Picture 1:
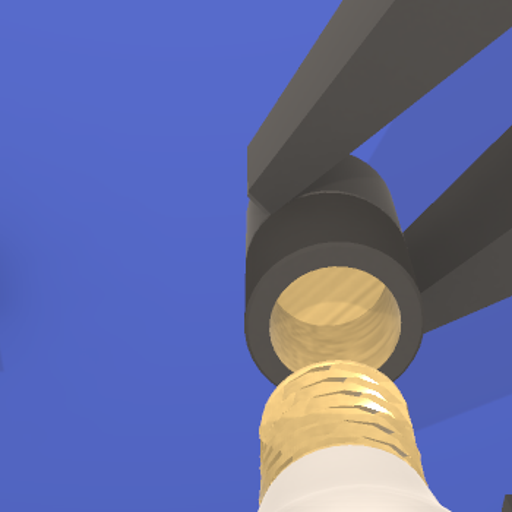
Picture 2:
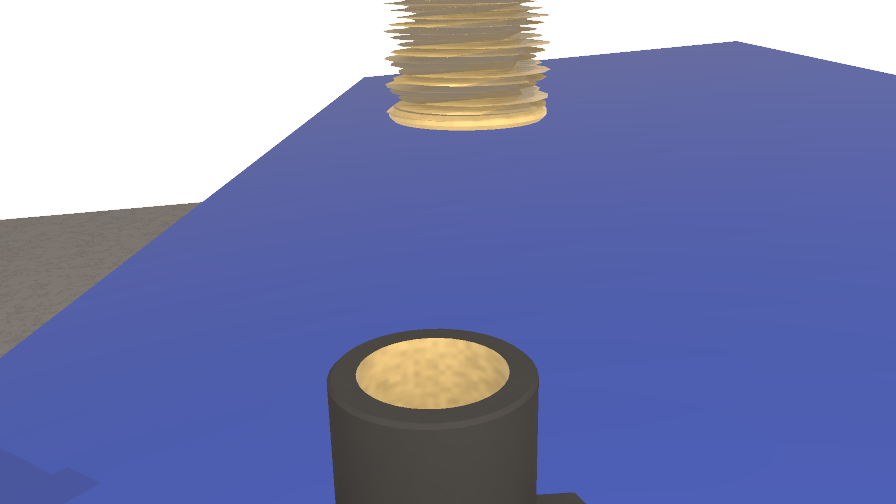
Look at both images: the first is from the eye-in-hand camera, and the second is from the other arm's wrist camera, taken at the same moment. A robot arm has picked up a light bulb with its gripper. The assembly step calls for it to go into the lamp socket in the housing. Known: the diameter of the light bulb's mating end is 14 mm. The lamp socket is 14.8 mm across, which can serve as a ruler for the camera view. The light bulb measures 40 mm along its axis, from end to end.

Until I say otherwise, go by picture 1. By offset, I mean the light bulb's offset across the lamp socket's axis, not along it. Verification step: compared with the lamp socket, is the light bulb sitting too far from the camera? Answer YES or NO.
NO

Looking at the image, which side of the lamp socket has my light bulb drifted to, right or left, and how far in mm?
Left, 1.3 mm

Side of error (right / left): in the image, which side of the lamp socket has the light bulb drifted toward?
Left
